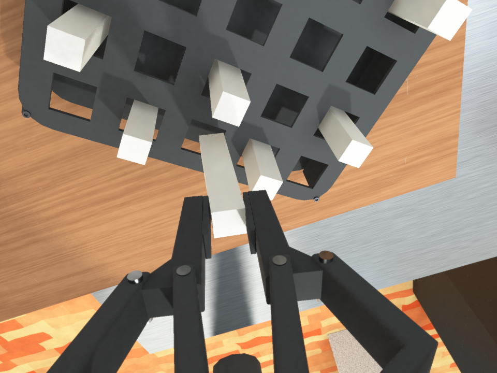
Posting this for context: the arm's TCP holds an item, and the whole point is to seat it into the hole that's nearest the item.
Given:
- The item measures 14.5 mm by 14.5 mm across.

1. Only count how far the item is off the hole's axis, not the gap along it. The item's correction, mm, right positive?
-5 mm
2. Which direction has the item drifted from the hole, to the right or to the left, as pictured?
It has drifted to the right.
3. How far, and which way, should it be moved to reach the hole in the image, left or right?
5 mm left
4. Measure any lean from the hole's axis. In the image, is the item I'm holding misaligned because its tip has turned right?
No
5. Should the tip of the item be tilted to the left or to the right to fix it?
The tip should be tilted to the right.
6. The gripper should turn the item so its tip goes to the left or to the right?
So the tip goes to the right.
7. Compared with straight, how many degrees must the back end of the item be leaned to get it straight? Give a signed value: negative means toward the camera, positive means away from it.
+2°
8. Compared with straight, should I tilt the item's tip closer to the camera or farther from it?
Closer to the camera.
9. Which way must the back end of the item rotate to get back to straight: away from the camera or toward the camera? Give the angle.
Away from the camera, 2°
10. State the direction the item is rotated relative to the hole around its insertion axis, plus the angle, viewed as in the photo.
counterclockwise, 26°
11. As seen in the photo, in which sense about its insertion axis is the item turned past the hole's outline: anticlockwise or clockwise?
anticlockwise
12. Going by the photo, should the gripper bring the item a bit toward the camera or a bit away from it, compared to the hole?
A bit away from the camera, 2 mm.
